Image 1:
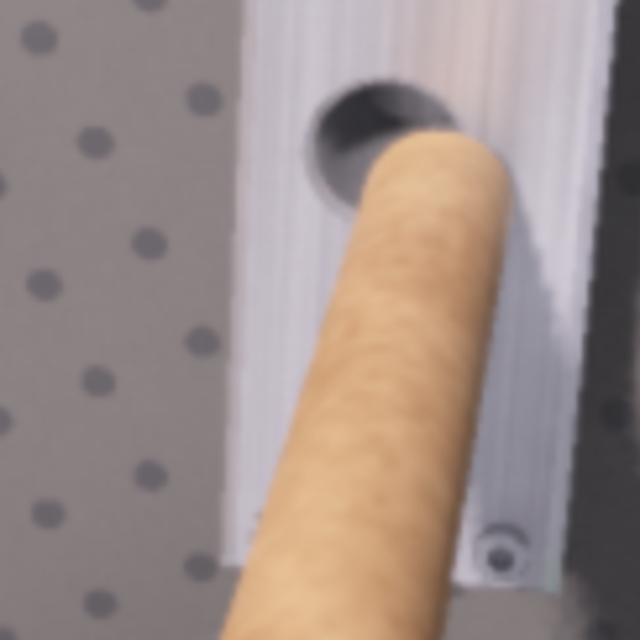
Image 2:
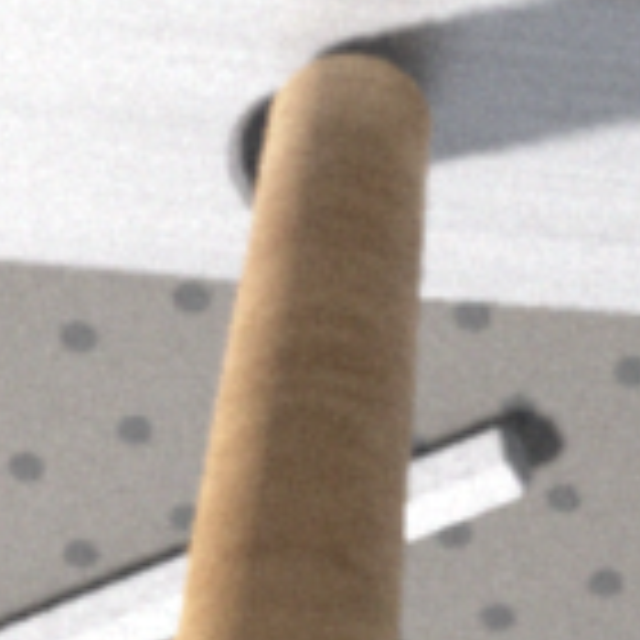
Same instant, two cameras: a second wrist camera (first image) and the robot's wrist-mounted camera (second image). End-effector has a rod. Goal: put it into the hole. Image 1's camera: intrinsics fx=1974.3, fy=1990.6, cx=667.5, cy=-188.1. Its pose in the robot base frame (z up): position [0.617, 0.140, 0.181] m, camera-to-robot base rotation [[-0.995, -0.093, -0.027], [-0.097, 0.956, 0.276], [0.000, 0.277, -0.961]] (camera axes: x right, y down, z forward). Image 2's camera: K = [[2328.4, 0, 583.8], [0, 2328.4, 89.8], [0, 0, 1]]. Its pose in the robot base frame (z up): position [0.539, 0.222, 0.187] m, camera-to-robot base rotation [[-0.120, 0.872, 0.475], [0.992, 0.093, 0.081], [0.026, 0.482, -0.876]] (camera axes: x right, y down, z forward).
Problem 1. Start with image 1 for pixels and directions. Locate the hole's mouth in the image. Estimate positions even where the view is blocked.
x=387, y=156

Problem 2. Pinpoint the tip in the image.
x=439, y=198

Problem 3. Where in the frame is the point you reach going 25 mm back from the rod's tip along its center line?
x=401, y=360

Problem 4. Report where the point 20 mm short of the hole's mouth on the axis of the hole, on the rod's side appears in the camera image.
x=351, y=274

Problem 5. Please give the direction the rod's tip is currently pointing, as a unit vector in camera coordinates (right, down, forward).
[0.00, -0.28, 0.96]

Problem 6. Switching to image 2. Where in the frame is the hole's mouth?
x=318, y=160

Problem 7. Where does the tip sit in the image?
x=351, y=124

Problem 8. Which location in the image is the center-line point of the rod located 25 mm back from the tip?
x=328, y=306

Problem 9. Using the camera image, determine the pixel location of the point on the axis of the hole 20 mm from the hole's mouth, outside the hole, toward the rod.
x=297, y=302

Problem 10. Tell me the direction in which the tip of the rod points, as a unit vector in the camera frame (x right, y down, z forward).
[-0.03, -0.48, 0.88]

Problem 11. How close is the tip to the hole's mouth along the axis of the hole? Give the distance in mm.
2 mm

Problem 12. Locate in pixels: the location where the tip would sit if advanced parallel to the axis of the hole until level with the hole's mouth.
x=353, y=111

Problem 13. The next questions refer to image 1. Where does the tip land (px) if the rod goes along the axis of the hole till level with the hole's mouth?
x=442, y=186

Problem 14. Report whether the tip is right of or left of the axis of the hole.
Right

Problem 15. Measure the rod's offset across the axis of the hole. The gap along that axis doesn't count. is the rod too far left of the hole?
no

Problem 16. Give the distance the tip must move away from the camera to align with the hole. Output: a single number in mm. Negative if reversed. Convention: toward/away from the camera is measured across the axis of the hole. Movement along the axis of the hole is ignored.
-2
